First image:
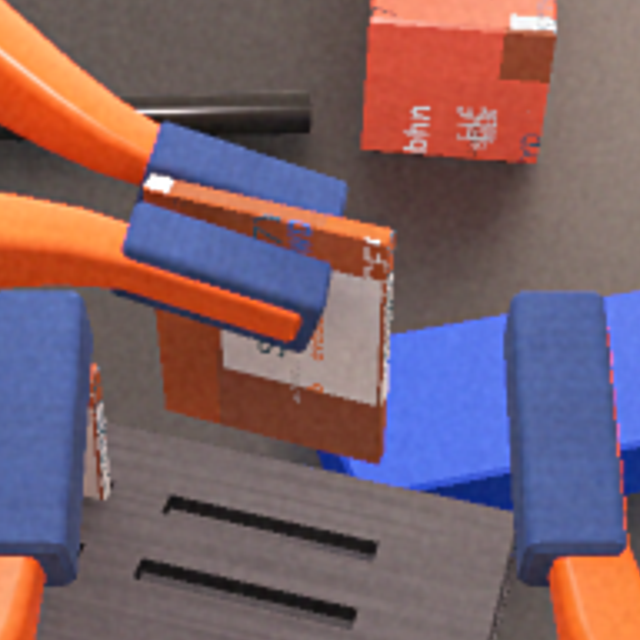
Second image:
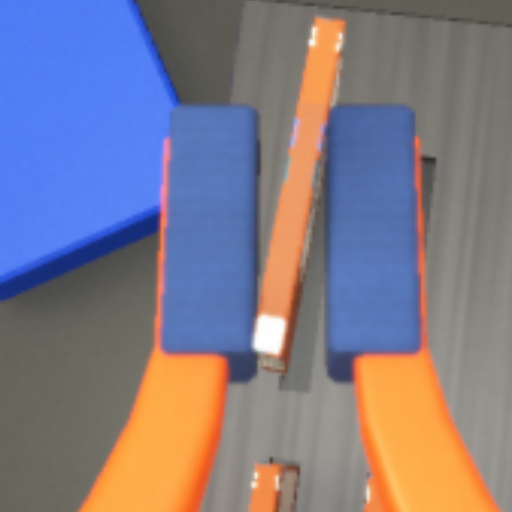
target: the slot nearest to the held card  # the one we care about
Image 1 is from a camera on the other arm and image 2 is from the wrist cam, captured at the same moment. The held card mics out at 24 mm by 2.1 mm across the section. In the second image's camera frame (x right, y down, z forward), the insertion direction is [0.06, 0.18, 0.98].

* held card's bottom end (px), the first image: (274, 431)
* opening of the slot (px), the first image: (269, 527)
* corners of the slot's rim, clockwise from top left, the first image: (169, 494), (379, 542), (373, 562), (161, 513)
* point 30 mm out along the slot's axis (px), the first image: (273, 335)
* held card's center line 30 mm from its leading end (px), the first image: (267, 223)
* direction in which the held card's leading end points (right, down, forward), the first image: [0.00, 0.67, 0.75]
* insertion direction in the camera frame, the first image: [-0.03, 0.71, 0.71]
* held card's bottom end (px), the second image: (300, 239)
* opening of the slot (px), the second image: (310, 266)
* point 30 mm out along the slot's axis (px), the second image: (288, 217)
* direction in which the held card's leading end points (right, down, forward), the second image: [0.00, 0.15, 0.99]
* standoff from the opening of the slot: 16.0 mm
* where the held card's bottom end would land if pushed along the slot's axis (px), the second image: (310, 263)
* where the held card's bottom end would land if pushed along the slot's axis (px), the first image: (272, 528)
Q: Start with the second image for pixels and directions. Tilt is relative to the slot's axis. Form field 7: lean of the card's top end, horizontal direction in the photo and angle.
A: Right, 3°
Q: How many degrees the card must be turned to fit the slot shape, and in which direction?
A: 4° counterclockwise
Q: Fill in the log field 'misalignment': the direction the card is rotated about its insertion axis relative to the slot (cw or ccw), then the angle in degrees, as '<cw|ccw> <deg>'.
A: cw 4
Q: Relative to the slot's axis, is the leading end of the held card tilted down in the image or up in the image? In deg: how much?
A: up, 1°
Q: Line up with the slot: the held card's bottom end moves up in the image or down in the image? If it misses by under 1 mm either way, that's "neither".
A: neither
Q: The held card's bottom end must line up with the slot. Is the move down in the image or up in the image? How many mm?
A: down, 0.3 mm
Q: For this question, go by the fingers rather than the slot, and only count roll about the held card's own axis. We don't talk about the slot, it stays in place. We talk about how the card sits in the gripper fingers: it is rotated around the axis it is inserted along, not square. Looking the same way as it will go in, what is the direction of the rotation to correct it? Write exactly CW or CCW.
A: CCW
